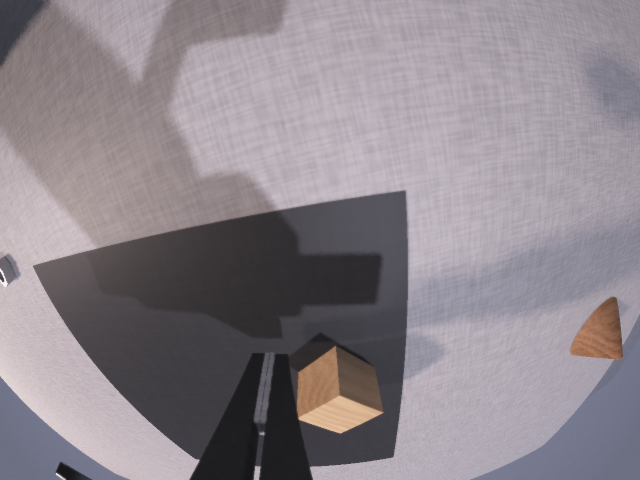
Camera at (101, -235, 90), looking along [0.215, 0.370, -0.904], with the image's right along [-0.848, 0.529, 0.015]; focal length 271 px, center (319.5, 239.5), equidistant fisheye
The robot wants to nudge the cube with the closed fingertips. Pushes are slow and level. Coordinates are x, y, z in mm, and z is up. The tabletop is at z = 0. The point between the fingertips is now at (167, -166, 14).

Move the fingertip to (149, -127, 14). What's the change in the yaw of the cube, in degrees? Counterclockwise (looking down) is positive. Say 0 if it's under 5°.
-48
